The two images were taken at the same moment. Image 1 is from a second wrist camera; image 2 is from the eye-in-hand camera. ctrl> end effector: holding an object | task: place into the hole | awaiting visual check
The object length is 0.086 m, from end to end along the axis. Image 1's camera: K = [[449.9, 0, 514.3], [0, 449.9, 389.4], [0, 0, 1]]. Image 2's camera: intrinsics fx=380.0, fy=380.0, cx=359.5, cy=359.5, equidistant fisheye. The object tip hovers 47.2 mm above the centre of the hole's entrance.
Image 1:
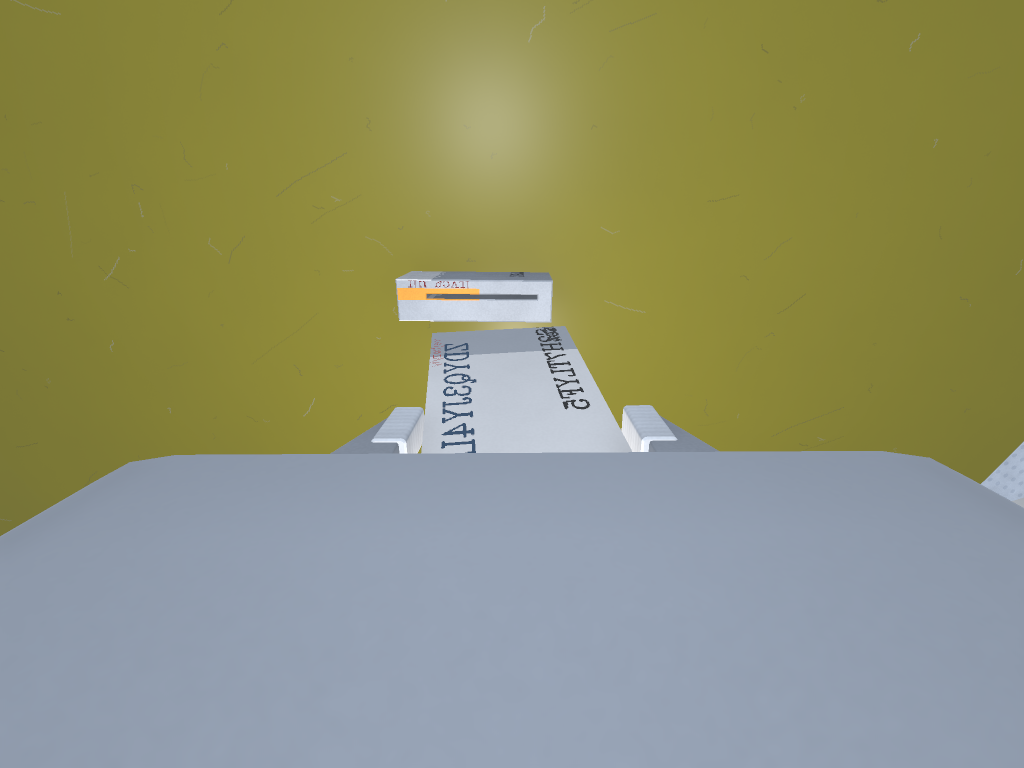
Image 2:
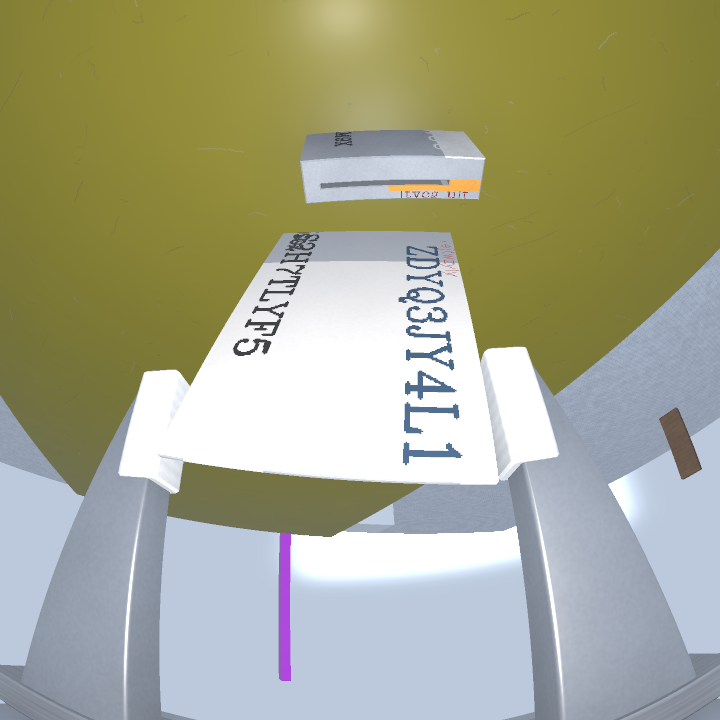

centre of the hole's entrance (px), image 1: (481, 296)
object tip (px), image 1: (499, 330)
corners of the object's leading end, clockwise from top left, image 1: (435, 332), (561, 326), (561, 328), (435, 334)
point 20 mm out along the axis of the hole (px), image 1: (478, 304)
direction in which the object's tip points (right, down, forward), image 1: [-0.12, -0.52, 0.85]
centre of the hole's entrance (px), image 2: (385, 183)
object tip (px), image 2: (365, 232)
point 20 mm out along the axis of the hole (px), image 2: (390, 205)
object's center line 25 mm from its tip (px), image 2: (356, 268)
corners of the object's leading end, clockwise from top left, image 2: (287, 232), (446, 232), (445, 234), (288, 235)
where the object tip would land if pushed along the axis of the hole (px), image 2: (359, 172)
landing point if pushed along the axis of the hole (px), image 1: (503, 308)

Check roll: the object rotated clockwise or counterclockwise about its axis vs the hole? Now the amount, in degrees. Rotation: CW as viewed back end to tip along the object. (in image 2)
1 degree counterclockwise

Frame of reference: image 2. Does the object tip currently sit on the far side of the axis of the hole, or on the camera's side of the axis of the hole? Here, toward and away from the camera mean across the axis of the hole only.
camera's side

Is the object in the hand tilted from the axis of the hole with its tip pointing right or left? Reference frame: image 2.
right

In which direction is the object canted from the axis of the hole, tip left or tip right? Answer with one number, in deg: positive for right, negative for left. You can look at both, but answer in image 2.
6

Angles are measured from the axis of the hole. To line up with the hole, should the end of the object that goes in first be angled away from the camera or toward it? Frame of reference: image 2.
toward
